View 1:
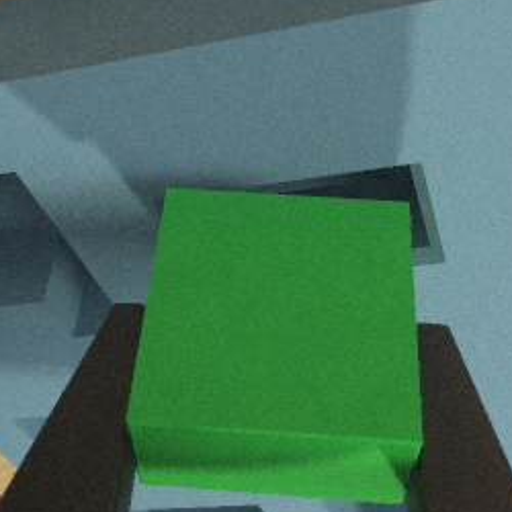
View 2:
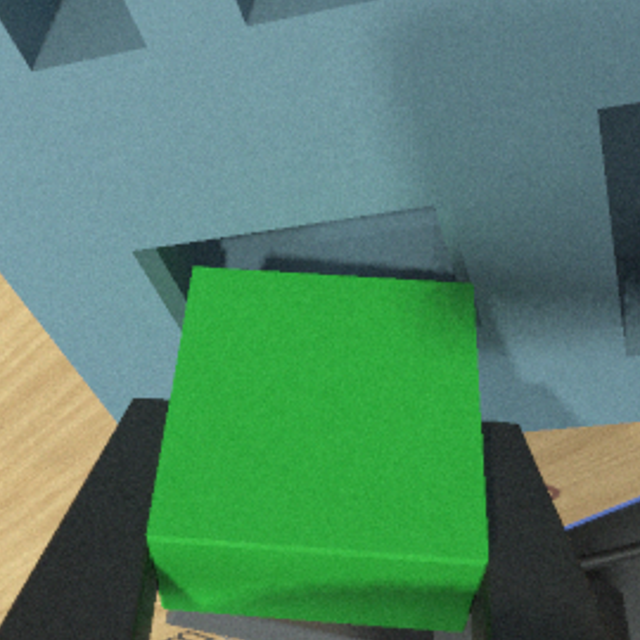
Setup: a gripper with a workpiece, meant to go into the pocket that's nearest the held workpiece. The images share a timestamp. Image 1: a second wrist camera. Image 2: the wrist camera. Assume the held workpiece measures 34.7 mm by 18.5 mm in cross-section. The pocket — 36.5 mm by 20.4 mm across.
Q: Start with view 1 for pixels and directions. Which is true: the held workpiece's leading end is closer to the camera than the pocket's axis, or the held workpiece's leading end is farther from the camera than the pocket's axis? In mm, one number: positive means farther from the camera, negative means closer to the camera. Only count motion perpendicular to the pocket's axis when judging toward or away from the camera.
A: -2.8
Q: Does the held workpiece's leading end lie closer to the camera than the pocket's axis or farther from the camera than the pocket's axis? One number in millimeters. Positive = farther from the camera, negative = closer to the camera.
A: -2.8
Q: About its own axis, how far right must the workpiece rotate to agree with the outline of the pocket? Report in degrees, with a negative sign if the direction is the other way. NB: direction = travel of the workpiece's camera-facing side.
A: -17
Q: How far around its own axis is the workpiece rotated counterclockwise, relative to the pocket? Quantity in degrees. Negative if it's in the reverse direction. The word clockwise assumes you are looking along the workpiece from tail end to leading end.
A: -17
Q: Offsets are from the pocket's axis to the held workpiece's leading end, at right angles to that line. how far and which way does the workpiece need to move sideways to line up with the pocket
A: 2.6 mm right
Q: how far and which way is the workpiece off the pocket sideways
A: 2.6 mm left
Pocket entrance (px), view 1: [302, 232]
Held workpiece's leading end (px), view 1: [285, 231]
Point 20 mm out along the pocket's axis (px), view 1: [297, 346]
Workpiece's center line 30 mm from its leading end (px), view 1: [274, 417]
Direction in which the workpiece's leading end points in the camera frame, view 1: [0.08, -0.75, 0.66]
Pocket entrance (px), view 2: [310, 289]
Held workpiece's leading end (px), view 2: [329, 317]
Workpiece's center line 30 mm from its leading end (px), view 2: [317, 532]
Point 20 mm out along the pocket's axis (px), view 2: [300, 422]
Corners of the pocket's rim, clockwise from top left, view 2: [151, 259], [434, 216], [464, 319], [207, 350]
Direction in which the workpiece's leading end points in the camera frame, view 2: [0.08, -0.75, 0.66]
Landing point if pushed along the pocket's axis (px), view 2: [330, 304]
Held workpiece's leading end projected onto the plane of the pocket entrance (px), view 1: [285, 220]
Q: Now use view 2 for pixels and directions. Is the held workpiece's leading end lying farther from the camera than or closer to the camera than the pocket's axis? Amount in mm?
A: Farther, 2.8 mm
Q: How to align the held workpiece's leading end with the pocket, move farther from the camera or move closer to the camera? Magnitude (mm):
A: Closer, 2.8 mm
